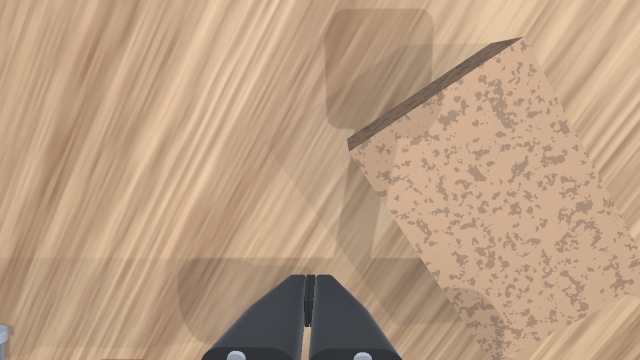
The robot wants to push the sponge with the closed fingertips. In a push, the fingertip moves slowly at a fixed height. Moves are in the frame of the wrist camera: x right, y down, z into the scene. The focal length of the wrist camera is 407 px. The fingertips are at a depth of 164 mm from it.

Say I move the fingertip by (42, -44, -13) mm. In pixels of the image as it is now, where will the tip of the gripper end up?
(423, 176)

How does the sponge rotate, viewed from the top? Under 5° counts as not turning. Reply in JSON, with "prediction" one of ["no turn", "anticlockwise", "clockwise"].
{"prediction": "clockwise"}

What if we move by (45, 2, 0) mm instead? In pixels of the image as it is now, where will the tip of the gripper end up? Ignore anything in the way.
(424, 291)

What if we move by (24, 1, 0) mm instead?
(369, 288)

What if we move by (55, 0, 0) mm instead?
(447, 286)

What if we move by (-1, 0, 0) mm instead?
(307, 286)
